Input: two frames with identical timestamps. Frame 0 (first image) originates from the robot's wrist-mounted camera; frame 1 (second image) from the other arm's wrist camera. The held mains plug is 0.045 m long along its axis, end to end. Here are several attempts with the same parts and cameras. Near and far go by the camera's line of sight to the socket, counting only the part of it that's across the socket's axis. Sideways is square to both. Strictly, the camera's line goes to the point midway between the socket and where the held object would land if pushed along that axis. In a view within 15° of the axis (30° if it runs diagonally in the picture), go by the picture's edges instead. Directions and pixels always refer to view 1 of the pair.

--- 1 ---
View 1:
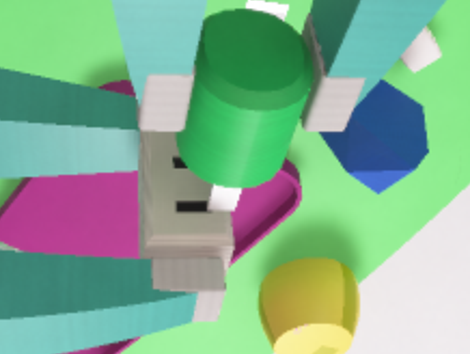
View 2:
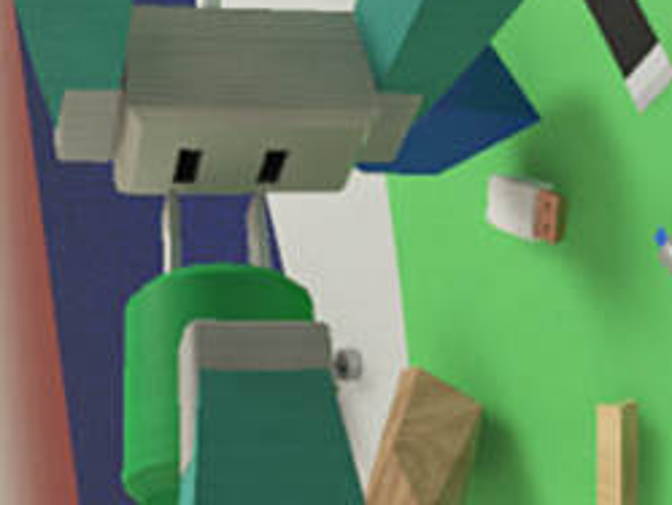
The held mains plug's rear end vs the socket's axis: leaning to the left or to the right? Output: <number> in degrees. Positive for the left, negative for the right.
-2.2
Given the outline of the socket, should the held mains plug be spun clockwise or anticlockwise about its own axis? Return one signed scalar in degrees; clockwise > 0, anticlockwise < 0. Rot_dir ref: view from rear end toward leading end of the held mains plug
1.1
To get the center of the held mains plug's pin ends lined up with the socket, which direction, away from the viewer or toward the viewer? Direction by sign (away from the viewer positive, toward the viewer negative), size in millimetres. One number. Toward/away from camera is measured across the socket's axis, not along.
0.6
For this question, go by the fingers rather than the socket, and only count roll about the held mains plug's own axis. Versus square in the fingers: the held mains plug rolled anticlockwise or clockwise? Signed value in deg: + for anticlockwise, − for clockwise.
0.0
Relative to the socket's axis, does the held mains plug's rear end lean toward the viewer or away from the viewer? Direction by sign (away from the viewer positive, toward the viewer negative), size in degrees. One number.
-2.3
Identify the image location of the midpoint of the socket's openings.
x=192, y=184

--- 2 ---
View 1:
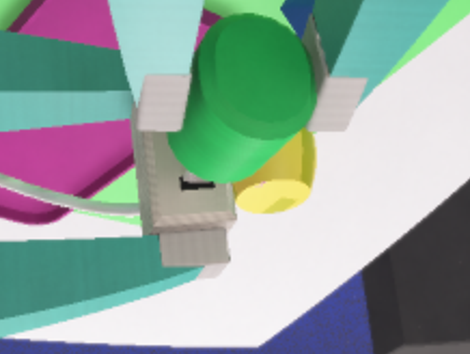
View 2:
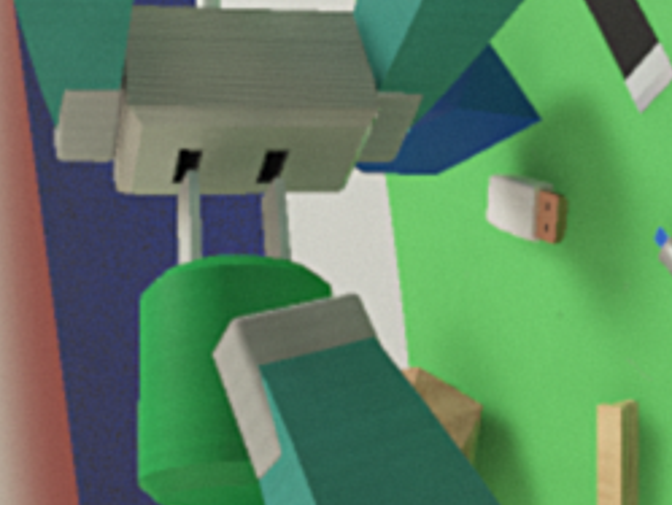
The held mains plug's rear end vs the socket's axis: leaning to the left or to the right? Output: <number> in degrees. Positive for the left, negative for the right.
-6.9
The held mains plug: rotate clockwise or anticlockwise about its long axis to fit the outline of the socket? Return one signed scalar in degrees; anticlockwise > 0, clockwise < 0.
5.0
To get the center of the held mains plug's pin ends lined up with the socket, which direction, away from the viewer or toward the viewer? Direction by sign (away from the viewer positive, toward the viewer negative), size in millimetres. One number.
0.5
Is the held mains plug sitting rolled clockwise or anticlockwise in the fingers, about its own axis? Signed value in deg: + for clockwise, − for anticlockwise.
0.3
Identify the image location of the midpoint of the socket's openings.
x=193, y=157

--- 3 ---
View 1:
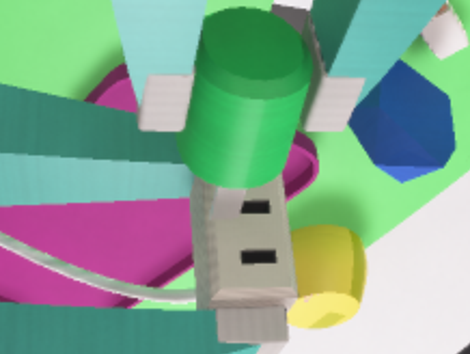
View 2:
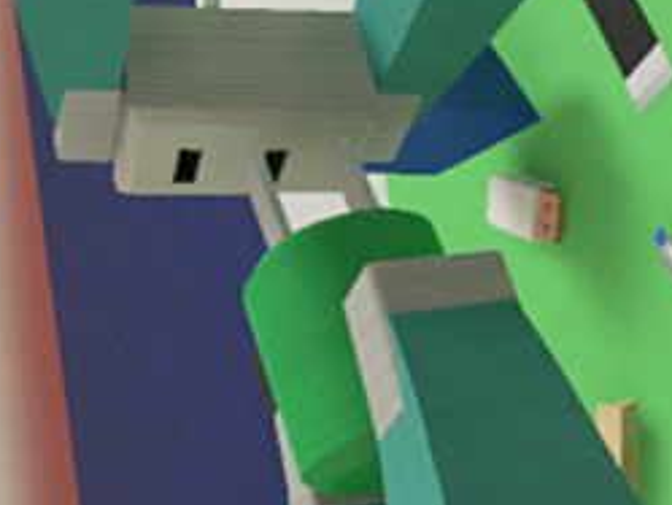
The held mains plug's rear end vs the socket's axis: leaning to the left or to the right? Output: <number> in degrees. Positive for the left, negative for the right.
4.3
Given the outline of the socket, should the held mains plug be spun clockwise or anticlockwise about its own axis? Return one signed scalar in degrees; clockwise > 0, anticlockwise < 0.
3.2
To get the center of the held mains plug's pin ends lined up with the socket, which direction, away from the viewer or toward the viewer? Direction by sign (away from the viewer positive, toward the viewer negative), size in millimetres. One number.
-2.6
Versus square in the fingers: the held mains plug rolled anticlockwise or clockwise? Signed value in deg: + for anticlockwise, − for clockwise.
3.2
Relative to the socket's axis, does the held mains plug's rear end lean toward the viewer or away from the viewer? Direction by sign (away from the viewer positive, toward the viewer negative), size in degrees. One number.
9.2
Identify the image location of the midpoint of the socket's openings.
x=255, y=231

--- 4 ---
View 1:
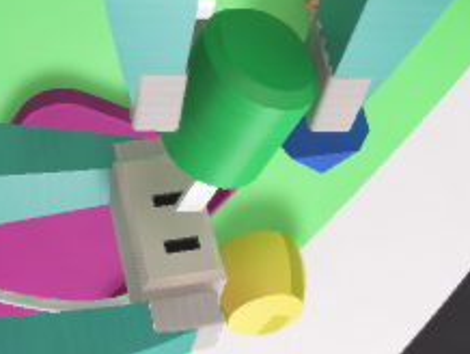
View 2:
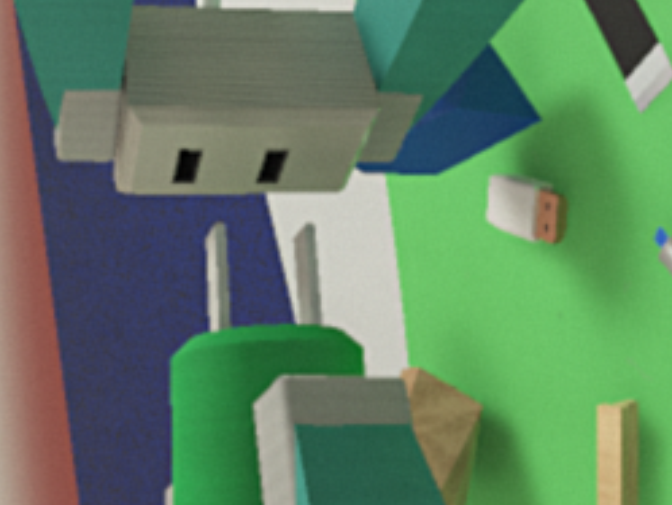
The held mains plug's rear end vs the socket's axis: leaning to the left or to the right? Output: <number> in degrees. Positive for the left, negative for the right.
-14.0
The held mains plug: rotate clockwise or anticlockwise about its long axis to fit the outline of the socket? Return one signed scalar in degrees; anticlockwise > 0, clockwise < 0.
-0.8
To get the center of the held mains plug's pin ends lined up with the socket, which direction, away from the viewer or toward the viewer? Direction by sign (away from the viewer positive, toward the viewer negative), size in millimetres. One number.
-3.1
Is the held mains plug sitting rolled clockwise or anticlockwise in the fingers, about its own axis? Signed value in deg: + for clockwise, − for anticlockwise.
-10.5
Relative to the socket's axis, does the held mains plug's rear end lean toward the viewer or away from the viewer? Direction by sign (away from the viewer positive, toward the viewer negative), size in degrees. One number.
5.7
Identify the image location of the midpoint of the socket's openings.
x=175, y=221
